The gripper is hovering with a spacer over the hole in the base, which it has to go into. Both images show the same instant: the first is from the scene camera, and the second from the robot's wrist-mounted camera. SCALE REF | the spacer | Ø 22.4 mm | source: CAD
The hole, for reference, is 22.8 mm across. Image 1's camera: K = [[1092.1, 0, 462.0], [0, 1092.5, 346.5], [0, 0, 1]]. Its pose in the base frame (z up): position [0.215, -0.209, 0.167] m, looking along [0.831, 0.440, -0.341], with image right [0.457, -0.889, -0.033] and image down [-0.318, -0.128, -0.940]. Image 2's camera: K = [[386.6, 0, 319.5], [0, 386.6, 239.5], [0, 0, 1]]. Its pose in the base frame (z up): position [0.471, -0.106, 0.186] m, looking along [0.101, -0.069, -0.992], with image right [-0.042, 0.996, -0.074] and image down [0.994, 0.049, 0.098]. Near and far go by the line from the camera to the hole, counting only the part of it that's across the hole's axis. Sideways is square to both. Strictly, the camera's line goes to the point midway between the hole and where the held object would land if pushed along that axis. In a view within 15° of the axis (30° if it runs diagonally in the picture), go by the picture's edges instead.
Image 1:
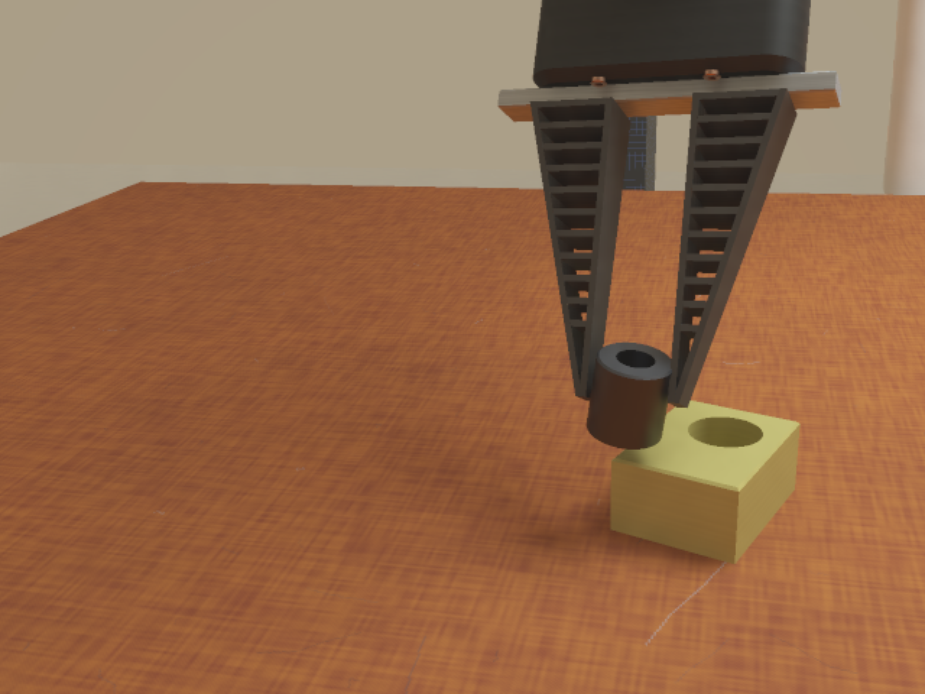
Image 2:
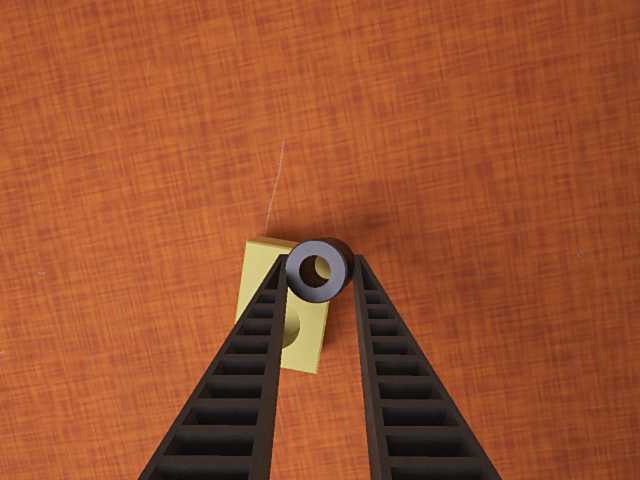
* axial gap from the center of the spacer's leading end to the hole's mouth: 9 mm
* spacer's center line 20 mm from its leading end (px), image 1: (633, 369)
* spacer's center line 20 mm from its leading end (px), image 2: (317, 270)
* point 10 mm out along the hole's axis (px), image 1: (726, 401)
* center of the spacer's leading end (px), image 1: (624, 429)
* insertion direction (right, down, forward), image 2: [0.07, -0.10, 0.99]
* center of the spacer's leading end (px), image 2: (328, 265)
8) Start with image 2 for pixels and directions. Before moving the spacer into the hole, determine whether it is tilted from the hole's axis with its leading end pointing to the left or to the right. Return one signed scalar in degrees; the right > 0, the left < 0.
9
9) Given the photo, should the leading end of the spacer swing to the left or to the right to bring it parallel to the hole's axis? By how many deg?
left, 9°
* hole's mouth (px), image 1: (725, 431)
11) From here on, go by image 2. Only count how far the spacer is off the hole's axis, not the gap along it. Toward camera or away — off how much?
36 mm toward the camera.
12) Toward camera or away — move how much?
36 mm away from the camera.
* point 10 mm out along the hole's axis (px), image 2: (269, 332)
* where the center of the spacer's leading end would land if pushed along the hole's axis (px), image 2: (329, 261)
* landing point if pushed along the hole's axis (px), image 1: (623, 456)
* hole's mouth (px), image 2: (274, 324)
